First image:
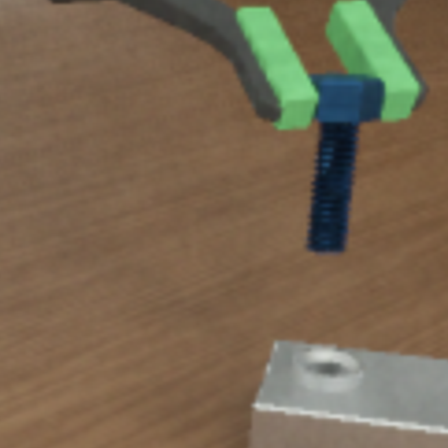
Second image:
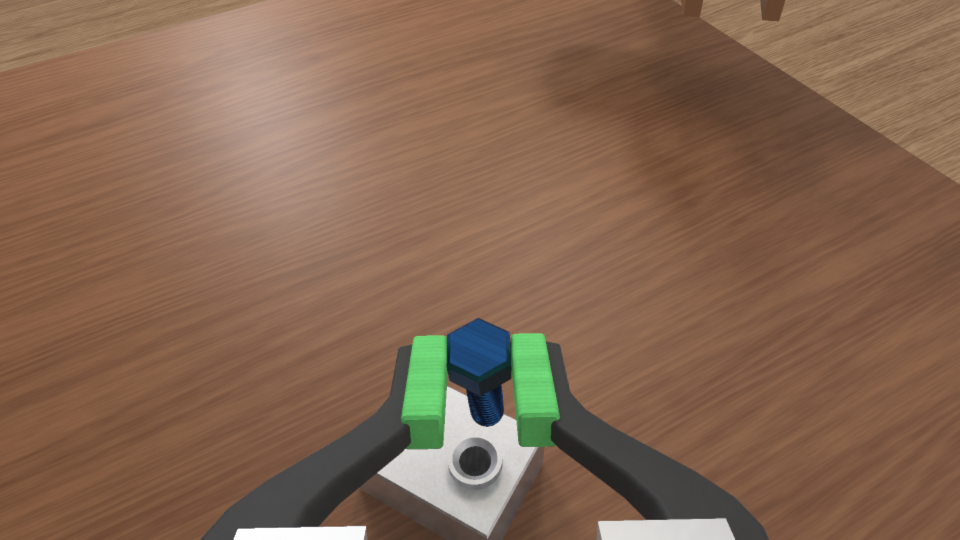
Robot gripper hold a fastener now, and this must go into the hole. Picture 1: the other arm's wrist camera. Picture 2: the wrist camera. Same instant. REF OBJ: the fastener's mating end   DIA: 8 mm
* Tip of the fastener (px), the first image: (325, 249)
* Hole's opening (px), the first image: (327, 362)
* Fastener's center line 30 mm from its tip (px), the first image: (344, 82)
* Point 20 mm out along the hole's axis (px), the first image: (340, 267)
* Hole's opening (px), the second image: (474, 458)
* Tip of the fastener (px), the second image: (487, 411)
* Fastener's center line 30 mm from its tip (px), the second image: (478, 349)
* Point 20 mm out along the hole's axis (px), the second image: (471, 420)
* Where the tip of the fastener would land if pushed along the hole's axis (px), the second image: (489, 457)
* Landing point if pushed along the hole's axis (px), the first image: (311, 364)

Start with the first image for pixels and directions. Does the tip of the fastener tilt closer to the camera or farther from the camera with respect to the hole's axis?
Closer

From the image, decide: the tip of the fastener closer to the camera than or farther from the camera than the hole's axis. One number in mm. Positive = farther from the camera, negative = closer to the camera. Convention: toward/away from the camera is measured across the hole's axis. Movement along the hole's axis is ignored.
-1.8

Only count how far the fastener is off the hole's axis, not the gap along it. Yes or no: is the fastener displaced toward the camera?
Yes
